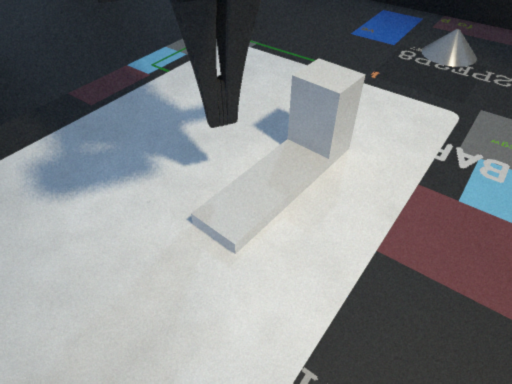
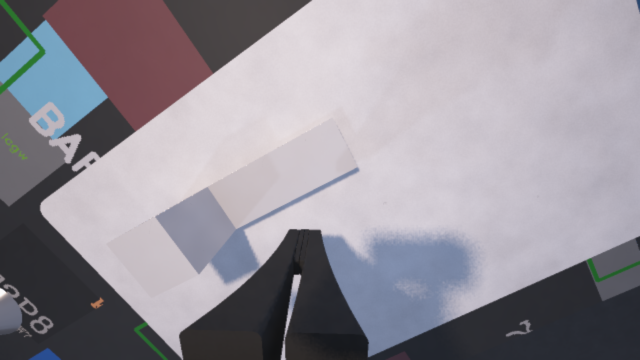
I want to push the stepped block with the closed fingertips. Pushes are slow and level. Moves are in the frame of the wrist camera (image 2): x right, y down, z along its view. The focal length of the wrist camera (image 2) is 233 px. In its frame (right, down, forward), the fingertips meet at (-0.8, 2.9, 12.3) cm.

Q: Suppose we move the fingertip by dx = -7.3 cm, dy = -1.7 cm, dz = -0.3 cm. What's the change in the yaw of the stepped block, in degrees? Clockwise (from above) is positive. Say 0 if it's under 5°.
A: -10

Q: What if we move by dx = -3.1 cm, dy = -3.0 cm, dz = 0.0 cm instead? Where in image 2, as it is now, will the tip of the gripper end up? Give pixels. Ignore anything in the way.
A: (246, 178)

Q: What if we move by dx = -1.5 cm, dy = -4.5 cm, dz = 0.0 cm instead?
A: (276, 150)

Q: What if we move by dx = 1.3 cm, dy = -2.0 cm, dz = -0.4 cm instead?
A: (331, 196)

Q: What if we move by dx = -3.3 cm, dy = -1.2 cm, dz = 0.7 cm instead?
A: (247, 211)

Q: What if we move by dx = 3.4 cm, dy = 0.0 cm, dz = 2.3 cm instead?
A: (362, 226)

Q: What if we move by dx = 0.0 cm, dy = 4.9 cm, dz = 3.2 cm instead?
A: (308, 297)
